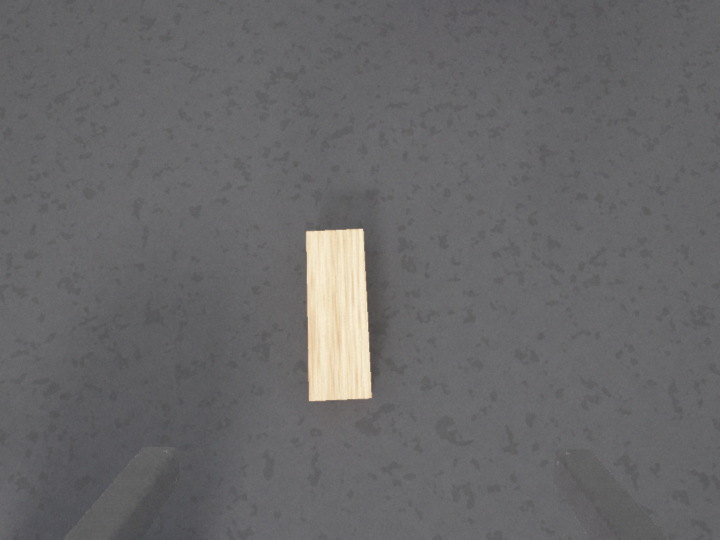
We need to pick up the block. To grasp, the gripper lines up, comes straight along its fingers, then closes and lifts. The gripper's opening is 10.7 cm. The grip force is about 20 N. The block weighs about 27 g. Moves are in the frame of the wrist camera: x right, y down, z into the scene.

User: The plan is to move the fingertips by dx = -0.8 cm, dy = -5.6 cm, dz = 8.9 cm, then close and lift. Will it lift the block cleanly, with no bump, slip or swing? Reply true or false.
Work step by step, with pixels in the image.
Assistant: Open fingertips: [235, 269] and [457, 269]
Their height above the table: 1.1 cm
Way in: clear.
The fingers overlap it by 1.5 cm from their tips.
Width at the pads: 2.5 cm
Once gripped, the pads press on it head-on.
Weight: about 27 g
Center of mass: [338, 315]
The pads can hold that.
Answer: true
